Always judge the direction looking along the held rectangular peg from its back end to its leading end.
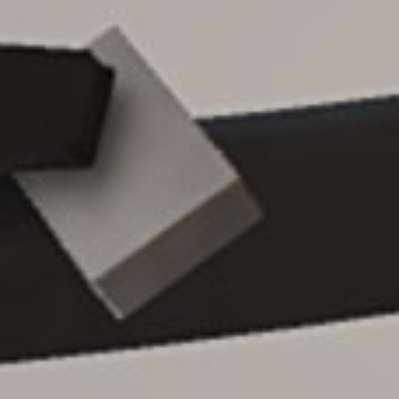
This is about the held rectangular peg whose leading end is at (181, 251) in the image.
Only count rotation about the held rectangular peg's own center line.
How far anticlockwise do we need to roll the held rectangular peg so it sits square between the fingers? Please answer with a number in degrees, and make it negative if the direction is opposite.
-4
